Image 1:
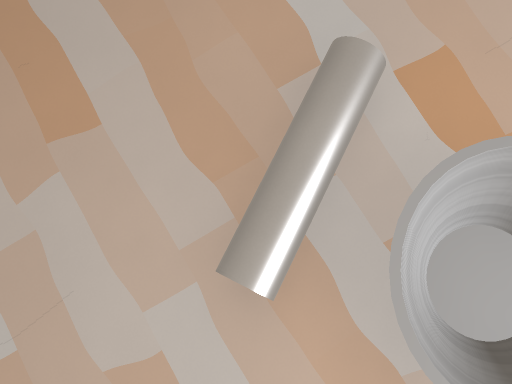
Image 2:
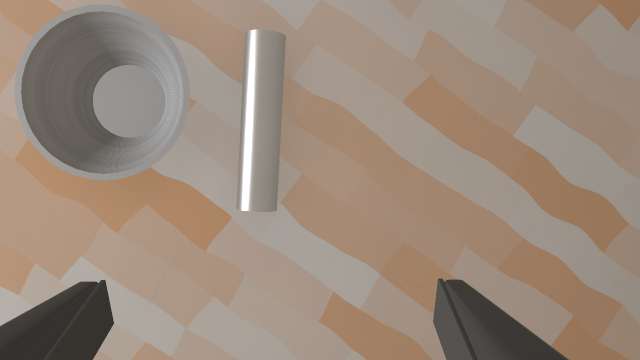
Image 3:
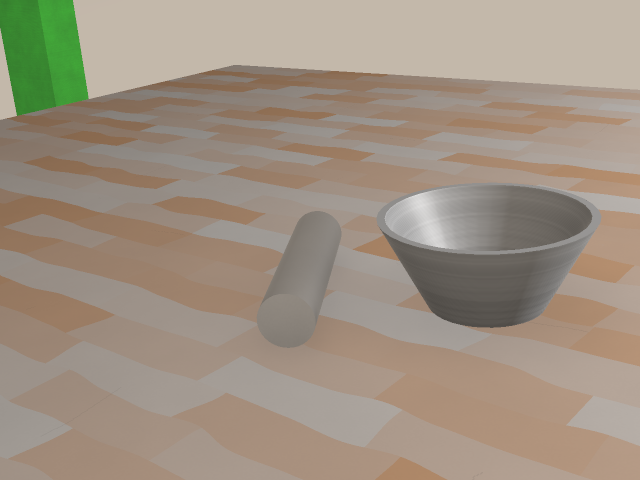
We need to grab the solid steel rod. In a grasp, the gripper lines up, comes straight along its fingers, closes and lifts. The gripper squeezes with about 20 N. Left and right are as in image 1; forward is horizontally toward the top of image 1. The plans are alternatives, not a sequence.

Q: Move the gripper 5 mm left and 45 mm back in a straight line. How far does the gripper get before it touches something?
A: All the way

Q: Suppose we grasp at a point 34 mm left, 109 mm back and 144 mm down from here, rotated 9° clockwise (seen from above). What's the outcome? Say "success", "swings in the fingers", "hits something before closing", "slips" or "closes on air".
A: closes on air

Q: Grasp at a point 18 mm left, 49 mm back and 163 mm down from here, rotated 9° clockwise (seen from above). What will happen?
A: It's held firmly, and lifts cleanly.
